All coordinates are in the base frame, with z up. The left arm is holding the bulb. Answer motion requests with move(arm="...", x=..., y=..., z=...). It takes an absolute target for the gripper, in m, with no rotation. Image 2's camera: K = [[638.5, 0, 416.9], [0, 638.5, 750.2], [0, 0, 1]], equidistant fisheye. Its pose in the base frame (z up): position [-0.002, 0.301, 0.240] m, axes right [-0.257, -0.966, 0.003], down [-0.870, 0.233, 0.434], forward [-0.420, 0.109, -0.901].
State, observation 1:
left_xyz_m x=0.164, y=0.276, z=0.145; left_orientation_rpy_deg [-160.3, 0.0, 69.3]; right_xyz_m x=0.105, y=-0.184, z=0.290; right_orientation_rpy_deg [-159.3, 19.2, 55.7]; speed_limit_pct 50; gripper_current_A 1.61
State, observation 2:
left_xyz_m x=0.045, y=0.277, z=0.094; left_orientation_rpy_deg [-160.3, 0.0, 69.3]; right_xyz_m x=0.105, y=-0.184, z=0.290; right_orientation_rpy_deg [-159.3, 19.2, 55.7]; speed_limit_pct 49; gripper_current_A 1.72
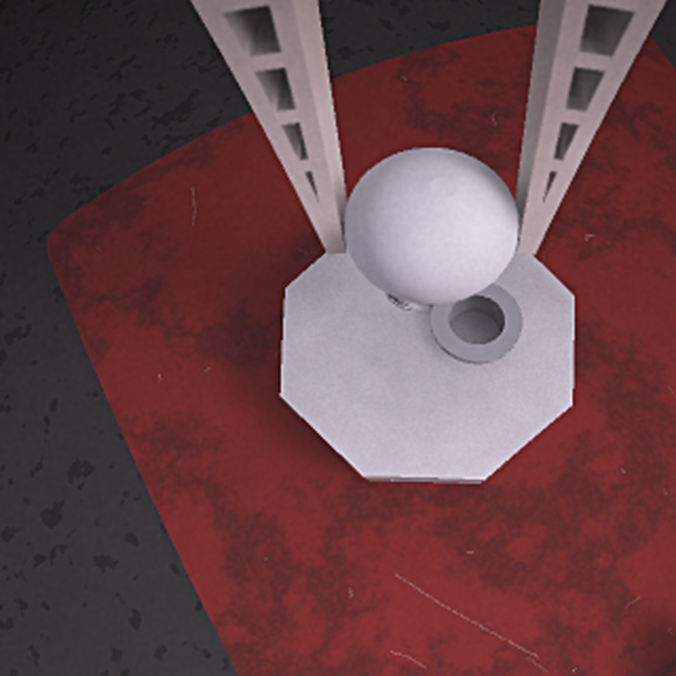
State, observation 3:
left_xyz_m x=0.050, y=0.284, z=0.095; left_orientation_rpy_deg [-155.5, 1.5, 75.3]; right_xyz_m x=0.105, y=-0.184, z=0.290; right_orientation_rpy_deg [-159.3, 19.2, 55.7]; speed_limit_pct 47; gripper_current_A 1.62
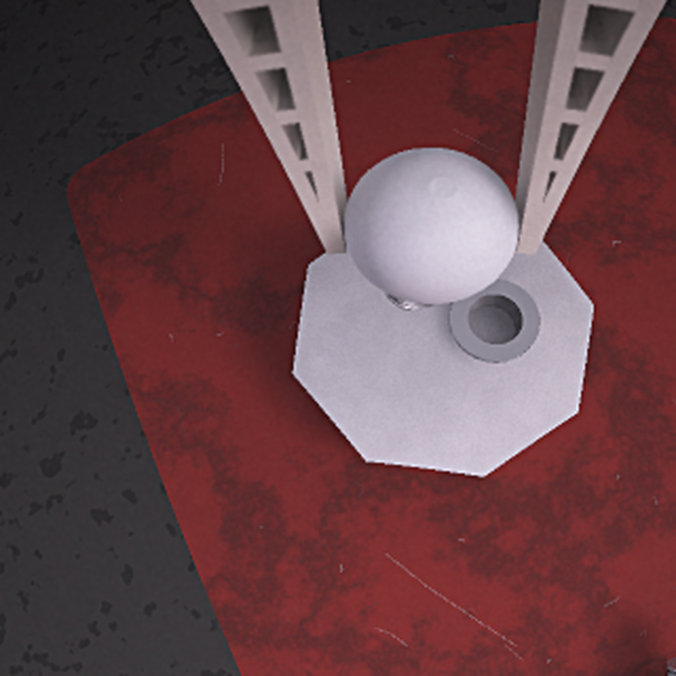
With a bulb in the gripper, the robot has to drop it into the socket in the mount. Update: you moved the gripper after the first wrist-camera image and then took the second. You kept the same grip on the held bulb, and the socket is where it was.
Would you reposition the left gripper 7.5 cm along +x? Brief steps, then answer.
Now at x=0.050, y=0.284, z=0.095
Move by x=0.075, y=0.000, z=0.000
x: 0.050 + 0.075 = 0.125
y: 0.284 + 0.000 = 0.284
z: 0.095 + 0.000 = 0.095
Answer: move(arm="left", x=0.125, y=0.284, z=0.095)
